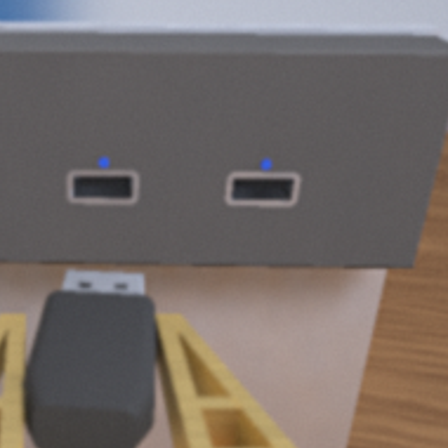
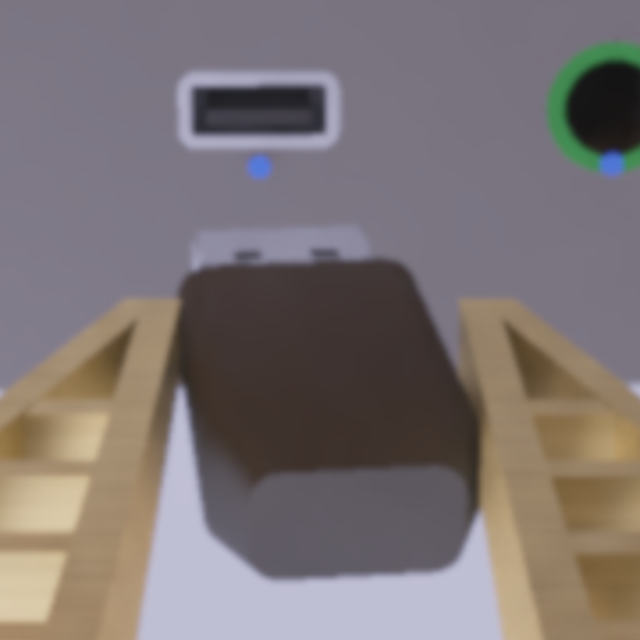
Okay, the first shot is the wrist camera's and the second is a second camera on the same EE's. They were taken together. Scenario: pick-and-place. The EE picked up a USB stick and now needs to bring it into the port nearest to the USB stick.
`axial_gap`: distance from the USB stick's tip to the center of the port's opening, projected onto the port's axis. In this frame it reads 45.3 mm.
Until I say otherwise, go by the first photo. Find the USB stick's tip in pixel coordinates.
(104,284)
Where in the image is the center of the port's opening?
(102,187)
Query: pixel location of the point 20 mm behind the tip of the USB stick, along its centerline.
(96,342)
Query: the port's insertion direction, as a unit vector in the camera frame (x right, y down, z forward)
[0.03, -0.50, 0.87]
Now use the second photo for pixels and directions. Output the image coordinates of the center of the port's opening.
(258,110)
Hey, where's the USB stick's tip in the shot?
(277,257)
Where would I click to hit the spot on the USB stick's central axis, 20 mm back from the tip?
(310,365)
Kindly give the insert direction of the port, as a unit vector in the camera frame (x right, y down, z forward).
[-0.03, -0.29, 0.96]
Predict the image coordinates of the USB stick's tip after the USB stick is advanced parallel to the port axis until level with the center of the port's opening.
(269,110)
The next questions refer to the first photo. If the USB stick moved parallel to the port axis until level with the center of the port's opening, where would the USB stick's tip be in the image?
(97,187)
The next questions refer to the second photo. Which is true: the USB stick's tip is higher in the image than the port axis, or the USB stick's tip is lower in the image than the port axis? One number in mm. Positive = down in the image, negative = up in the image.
0.0
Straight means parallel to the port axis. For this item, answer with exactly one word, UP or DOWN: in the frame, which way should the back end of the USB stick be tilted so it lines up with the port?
UP
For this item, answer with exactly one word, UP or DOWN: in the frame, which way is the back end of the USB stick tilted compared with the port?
DOWN
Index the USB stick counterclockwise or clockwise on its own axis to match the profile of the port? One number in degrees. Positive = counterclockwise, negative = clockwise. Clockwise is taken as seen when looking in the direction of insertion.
0
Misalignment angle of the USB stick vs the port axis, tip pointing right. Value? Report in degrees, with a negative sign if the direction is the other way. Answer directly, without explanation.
-5
